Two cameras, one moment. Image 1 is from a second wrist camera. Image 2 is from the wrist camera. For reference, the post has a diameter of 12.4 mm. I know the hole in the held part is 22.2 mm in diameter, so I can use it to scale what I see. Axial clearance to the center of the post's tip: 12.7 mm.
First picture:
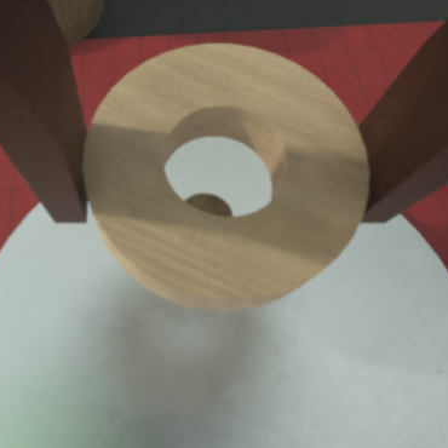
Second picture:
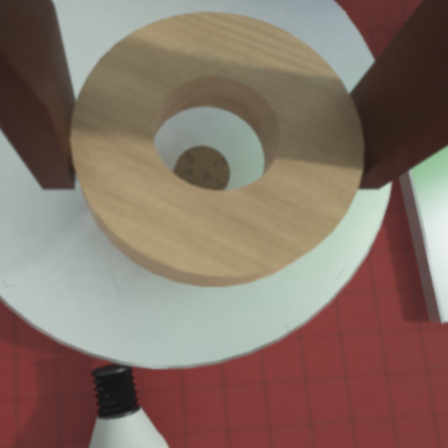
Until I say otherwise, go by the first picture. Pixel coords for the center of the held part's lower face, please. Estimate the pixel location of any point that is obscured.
(216, 184)
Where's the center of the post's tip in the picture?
(205, 216)
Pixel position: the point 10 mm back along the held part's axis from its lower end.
(224, 161)
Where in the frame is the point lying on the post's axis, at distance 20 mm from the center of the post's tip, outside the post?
(216, 162)
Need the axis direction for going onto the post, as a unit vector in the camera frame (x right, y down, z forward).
[0.01, 0.48, 0.88]
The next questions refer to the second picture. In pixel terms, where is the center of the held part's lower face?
(207, 156)
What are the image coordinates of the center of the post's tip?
(202, 172)
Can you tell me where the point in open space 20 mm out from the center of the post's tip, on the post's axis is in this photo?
(218, 147)
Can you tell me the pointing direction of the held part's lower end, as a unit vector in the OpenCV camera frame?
[0.00, 0.33, 0.94]
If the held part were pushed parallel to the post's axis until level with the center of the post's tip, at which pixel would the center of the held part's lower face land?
(198, 171)
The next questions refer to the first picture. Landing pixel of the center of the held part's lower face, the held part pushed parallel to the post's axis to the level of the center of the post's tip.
(209, 216)
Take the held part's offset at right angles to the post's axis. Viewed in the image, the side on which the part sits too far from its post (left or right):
Right
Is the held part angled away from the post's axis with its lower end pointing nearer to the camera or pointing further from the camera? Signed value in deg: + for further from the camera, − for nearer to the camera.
+9
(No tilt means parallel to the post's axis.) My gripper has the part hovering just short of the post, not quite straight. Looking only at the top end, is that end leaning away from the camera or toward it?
Toward the camera.
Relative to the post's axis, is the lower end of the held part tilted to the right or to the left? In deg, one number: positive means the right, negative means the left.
-3
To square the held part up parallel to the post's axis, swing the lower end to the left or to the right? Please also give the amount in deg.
Right, 3 deg
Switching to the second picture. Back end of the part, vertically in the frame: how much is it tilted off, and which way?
9°, up
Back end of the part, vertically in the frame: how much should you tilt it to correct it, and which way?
9°, down
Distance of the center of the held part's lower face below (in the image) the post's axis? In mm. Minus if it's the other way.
0
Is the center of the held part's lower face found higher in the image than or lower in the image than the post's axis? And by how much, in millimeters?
0 mm
